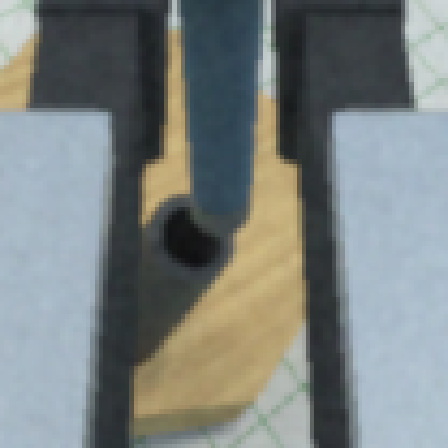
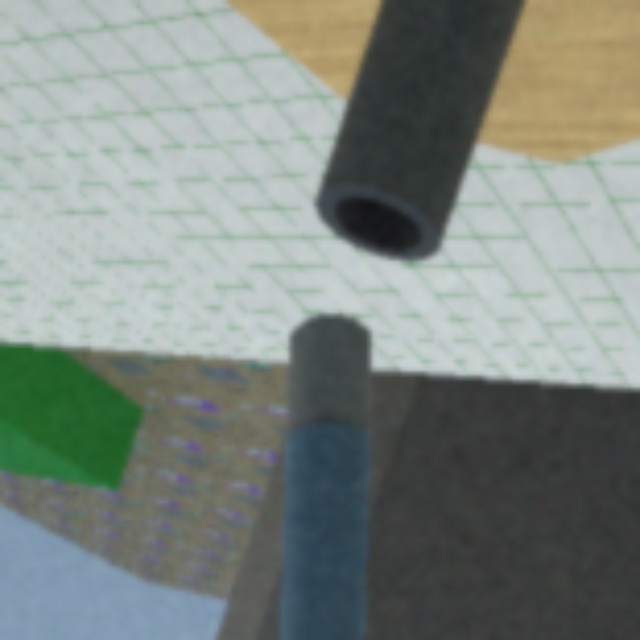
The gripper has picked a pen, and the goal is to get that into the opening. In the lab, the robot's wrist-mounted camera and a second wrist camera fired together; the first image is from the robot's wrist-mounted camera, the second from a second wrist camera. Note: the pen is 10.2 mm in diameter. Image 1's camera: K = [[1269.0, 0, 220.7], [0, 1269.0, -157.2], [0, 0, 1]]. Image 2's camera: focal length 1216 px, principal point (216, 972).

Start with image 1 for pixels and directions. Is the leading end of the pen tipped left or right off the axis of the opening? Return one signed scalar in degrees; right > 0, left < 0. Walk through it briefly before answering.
Leading end at (221, 207)
50 mm back along its center line: (221, 97)
If it were straight, that would be at (330, 61)
The difference has a component of 104.8 px left
At about 6.98 px/mm, that's 104.8 / 6.98 = 15.0 mm
Its back end leans asin(15.0 / 50) = 17° that way, so its leading end points right
So: 17
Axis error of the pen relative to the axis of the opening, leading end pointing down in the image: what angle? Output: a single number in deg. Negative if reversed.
-8
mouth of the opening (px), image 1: (191, 236)
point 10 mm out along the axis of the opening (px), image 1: (208, 213)
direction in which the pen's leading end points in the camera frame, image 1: [0.00, 0.54, 0.84]
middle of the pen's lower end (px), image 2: (330, 330)
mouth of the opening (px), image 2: (377, 224)
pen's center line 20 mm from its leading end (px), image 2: (326, 496)
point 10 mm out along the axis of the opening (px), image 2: (349, 309)
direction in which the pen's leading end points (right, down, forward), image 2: [0.03, -1.00, -0.02]
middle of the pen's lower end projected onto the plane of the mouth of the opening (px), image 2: (367, 221)
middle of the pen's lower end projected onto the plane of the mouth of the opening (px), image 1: (198, 237)
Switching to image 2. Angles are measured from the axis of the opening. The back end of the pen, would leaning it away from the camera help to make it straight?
Yes
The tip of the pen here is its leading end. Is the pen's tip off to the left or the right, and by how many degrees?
The left, 17°
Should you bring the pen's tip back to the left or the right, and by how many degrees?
The right, 17°
